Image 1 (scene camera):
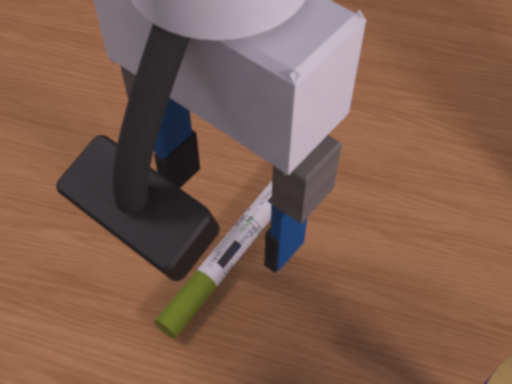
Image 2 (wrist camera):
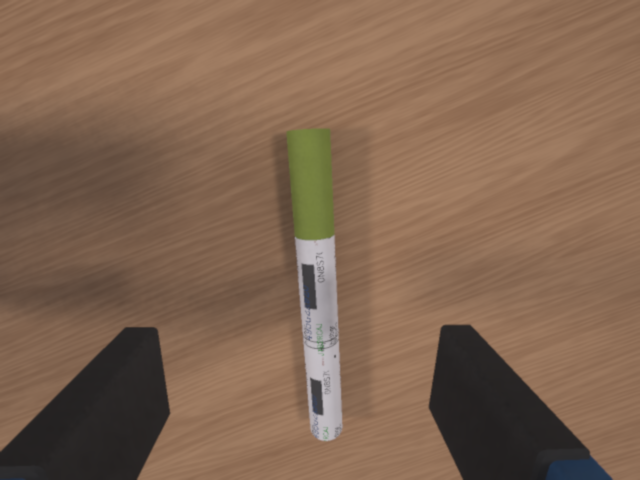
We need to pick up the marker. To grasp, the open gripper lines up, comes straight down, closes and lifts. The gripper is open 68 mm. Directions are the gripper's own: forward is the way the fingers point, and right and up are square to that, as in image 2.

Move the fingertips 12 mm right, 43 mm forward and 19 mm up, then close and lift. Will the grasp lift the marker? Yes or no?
No

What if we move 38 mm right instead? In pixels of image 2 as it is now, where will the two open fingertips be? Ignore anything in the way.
(317, 370) and (572, 366)

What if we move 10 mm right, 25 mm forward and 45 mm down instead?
(236, 425) and (415, 421)

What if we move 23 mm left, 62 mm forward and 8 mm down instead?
(174, 290) and (326, 290)
